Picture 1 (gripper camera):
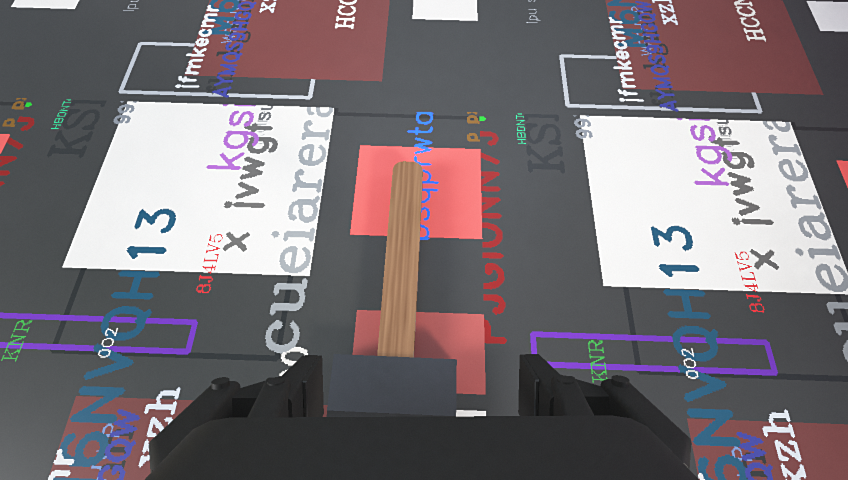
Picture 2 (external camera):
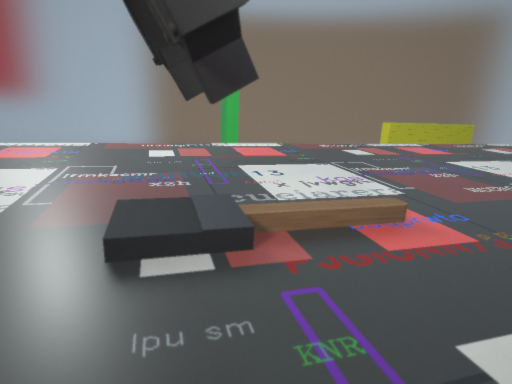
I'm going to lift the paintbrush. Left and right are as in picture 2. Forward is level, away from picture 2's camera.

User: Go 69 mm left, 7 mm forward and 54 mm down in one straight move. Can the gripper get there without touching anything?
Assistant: Yes.
